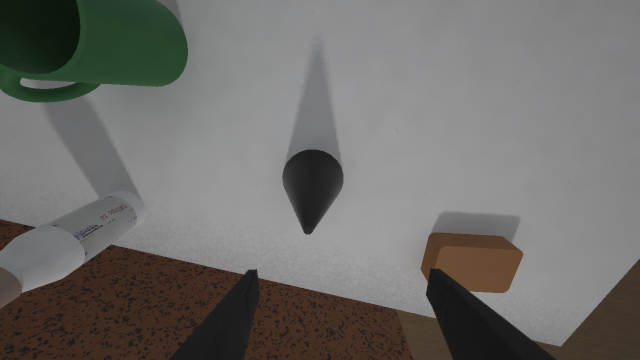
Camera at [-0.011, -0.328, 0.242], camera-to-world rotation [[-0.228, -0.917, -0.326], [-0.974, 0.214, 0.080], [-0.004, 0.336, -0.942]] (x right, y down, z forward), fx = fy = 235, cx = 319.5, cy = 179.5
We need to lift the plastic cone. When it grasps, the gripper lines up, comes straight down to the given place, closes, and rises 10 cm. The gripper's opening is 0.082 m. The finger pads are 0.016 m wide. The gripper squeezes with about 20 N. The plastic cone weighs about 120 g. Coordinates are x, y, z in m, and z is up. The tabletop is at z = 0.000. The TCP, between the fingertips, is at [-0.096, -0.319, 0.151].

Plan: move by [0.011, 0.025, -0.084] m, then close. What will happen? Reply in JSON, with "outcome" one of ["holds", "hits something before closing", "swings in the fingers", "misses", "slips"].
{"outcome": "holds"}

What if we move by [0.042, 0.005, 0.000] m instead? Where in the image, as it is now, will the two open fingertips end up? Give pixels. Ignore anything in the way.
[215, 208] and [407, 206]

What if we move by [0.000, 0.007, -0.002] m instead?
[246, 282] and [411, 281]

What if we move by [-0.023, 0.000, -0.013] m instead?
[277, 297] and [421, 296]
